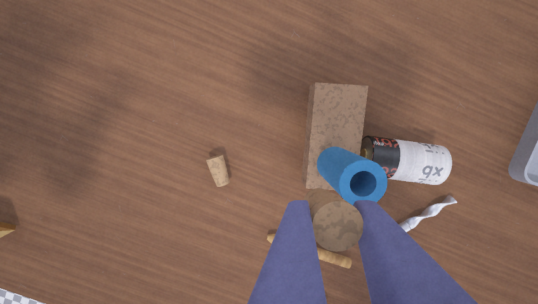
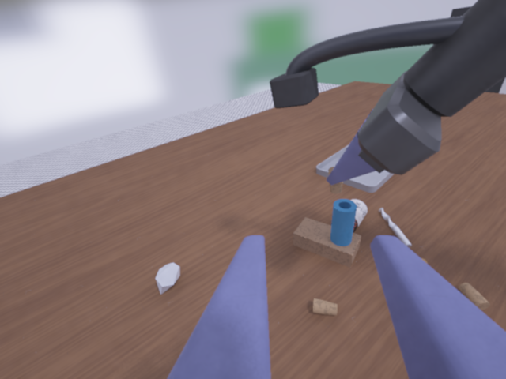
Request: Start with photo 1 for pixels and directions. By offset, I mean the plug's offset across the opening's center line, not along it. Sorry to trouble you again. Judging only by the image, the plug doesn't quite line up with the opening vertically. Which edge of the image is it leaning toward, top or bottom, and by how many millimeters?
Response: Top, 4 mm

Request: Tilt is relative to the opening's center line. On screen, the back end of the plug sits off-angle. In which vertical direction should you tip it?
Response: Down

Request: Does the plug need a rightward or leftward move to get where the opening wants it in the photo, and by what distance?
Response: Rightward, 35 mm
